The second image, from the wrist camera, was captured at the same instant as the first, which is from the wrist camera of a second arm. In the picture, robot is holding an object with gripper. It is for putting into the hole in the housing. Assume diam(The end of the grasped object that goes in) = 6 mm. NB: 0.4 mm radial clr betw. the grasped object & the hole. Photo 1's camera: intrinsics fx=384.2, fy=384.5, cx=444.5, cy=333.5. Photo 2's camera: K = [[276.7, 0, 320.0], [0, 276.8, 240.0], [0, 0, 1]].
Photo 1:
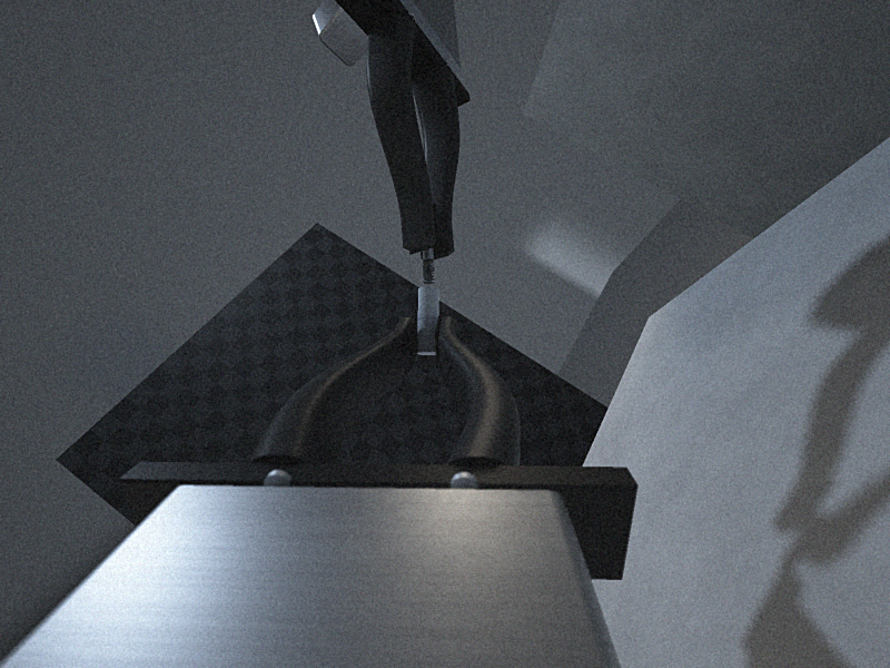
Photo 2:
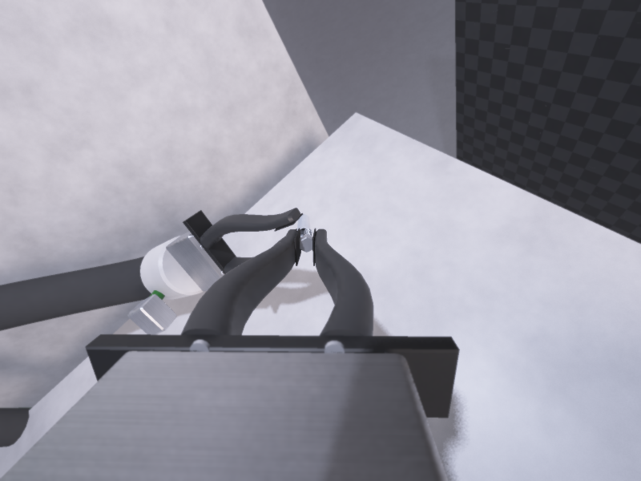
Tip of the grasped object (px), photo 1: x=429, y=282
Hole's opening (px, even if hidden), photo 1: x=428, y=289
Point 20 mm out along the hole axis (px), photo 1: x=429, y=251
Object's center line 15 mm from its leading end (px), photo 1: x=428, y=254
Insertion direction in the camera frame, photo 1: [0.00, 0.98, -0.20]
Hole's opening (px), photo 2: x=303, y=232
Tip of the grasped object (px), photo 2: x=307, y=232
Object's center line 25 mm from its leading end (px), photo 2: x=306, y=244
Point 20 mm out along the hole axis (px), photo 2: x=303, y=242
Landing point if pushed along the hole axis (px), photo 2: x=307, y=229
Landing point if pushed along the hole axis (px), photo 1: x=428, y=291

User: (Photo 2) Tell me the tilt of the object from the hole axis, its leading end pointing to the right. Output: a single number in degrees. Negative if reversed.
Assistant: 3

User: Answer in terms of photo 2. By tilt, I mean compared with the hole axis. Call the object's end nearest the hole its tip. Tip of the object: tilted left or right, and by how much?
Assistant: Right by 3°

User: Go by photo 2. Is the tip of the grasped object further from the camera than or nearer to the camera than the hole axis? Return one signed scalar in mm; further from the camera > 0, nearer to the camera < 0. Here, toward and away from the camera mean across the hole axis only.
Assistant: -1.9

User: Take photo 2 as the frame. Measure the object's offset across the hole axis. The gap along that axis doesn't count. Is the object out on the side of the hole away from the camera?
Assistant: No
